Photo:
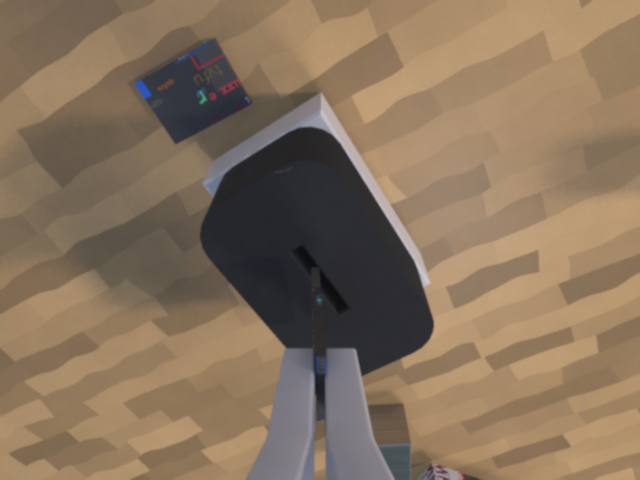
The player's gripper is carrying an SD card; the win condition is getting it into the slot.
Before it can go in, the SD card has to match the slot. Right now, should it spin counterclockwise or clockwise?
counterclockwise

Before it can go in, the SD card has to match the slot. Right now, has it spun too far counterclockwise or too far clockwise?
clockwise

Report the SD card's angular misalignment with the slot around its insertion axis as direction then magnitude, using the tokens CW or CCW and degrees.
CW 32.1

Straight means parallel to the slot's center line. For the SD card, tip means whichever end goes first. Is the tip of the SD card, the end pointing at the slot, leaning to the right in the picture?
No

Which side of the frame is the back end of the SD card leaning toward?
Right

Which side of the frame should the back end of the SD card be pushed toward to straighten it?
Left

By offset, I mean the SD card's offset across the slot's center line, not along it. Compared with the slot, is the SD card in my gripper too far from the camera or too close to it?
It's too far from the camera.

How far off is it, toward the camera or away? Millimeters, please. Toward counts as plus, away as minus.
-3 mm

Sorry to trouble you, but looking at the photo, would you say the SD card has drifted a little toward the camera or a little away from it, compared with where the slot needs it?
away

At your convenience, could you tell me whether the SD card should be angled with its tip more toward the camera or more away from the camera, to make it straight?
Away

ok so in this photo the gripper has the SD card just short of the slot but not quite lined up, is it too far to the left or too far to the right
too far to the left

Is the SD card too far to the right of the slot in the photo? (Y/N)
N

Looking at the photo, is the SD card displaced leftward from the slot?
Yes
